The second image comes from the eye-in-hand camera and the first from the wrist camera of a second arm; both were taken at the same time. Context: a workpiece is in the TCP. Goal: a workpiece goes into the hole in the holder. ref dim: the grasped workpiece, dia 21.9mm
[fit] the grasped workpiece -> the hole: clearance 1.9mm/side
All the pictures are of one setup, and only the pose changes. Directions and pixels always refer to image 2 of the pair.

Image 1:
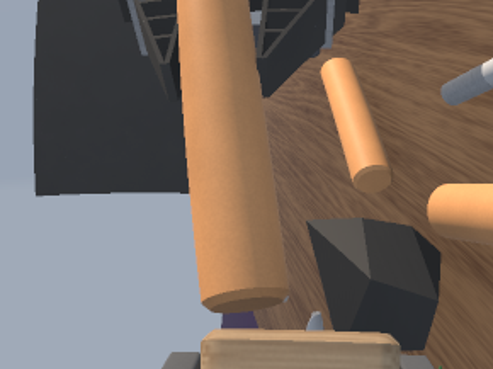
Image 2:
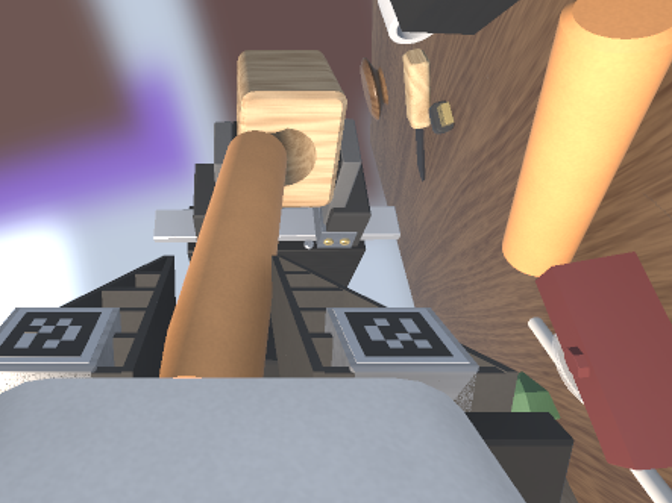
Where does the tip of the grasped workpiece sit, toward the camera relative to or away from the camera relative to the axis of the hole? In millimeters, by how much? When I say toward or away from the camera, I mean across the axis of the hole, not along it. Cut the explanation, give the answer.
Toward, 8 mm

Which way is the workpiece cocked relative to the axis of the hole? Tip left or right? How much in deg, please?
Right, 9°

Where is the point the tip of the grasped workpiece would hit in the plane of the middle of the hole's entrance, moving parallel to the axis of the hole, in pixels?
[255, 143]

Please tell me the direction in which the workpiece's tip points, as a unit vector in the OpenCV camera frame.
[0.16, -0.54, 0.83]

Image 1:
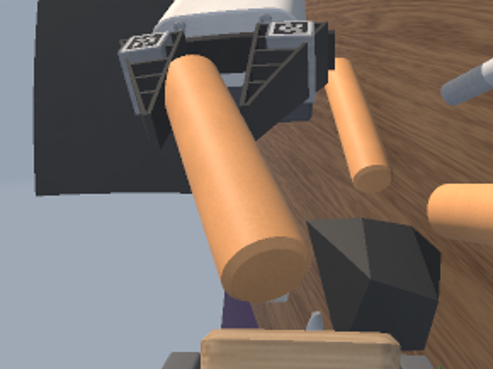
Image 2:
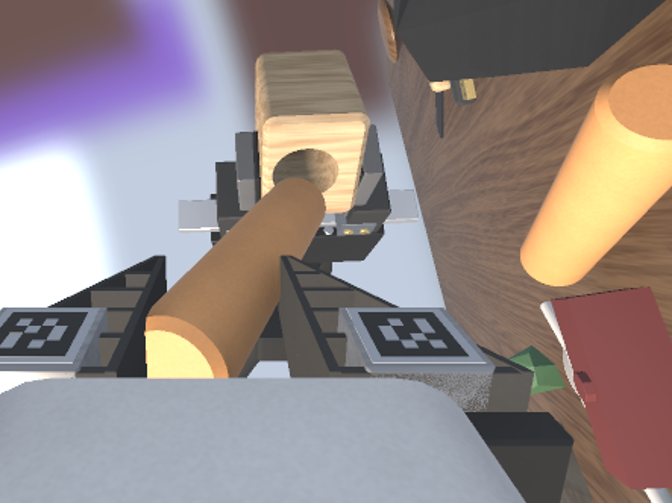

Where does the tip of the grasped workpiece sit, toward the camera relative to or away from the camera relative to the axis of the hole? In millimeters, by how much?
Away, 1 mm

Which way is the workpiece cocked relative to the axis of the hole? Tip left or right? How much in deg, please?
Right, 15°

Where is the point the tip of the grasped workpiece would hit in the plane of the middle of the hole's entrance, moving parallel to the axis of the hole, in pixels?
[292, 179]

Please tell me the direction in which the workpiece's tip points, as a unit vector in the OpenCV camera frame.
[0.36, -0.27, 0.89]

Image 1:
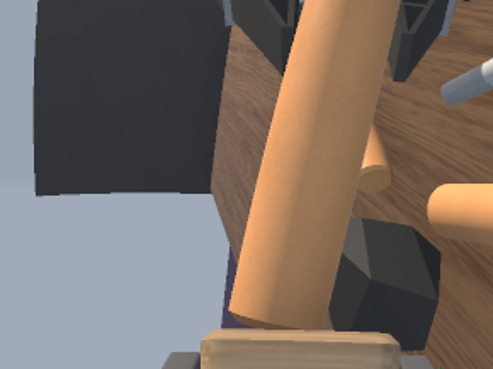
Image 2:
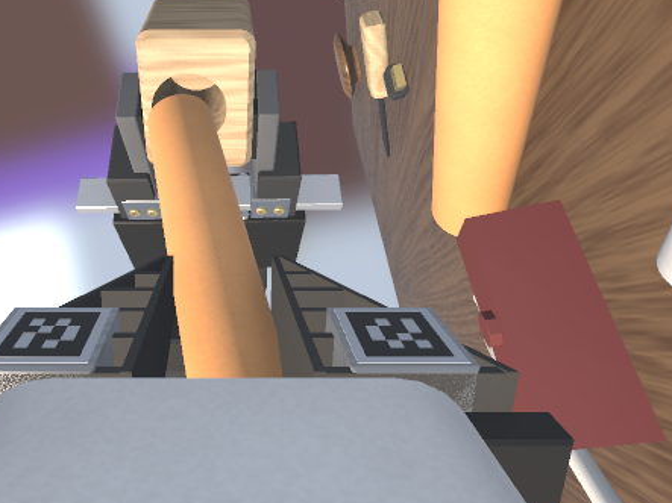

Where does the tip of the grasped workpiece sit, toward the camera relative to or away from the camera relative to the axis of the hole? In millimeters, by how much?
Away, 2 mm

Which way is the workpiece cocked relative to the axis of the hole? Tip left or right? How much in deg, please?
Left, 14°

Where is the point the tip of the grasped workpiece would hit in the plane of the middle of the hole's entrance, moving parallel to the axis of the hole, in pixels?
[179, 114]

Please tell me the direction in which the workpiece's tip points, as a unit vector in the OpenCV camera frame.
[-0.20, -0.72, 0.66]

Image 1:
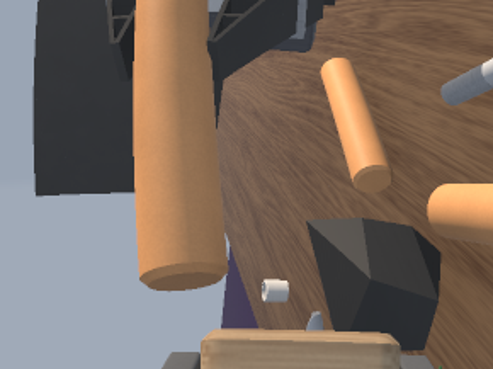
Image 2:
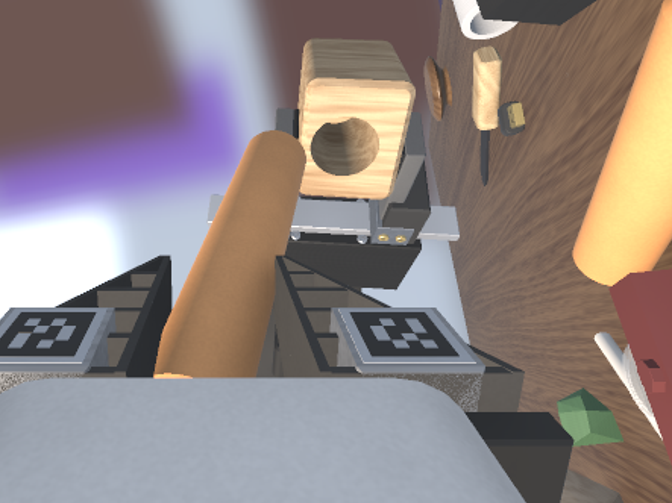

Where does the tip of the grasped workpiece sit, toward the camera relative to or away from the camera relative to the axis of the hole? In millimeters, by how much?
Toward, 7 mm

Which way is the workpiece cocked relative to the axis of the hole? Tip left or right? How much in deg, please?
Right, 8°

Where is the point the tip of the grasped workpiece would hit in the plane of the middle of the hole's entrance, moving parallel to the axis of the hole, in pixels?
[277, 137]

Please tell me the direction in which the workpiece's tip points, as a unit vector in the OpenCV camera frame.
[0.25, -0.54, 0.80]

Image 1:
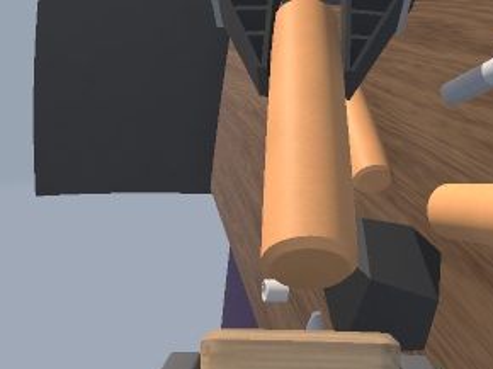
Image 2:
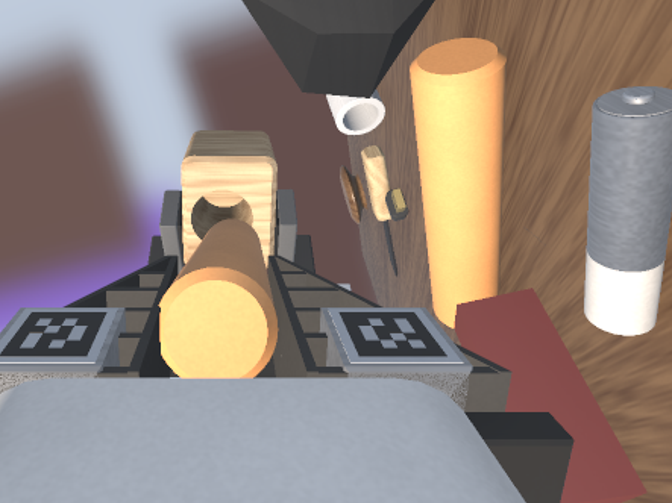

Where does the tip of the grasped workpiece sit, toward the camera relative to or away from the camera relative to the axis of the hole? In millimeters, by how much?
Away, 5 mm

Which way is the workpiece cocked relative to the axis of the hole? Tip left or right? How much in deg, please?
Right, 2°

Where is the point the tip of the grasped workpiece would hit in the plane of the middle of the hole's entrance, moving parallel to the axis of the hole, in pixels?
[232, 230]

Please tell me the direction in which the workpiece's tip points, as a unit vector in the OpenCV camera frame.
[0.05, -0.03, 1.00]

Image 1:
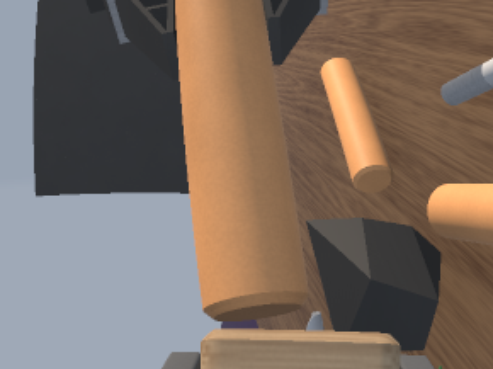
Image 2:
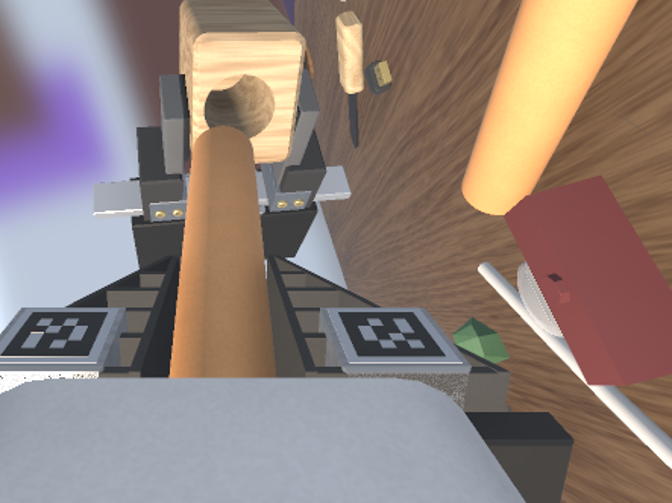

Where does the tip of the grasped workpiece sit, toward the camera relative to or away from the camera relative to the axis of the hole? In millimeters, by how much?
Away, 11 mm

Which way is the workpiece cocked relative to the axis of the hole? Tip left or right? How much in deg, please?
Right, 9°

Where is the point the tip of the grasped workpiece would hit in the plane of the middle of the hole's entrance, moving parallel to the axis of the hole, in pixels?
[221, 145]

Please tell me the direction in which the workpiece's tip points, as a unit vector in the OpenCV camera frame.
[0.00, -0.57, 0.82]
